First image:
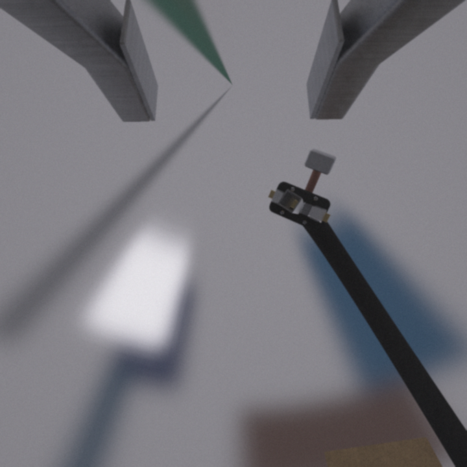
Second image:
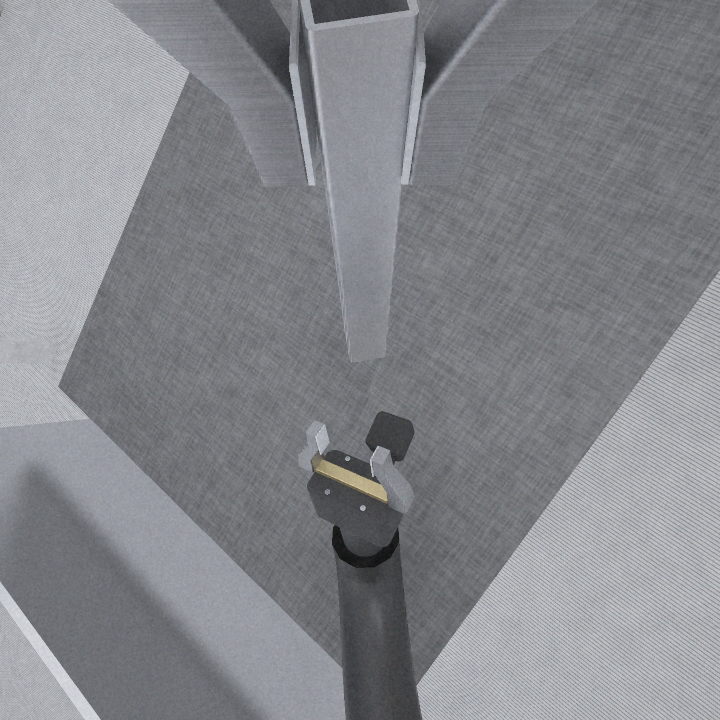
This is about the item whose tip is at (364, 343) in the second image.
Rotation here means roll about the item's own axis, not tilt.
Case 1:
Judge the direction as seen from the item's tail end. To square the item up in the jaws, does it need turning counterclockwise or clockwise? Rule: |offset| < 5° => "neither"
clockwise
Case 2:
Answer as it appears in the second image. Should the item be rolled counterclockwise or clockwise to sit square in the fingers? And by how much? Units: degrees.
clockwise, 9°
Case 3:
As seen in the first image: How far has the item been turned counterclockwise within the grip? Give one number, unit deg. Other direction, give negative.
-9
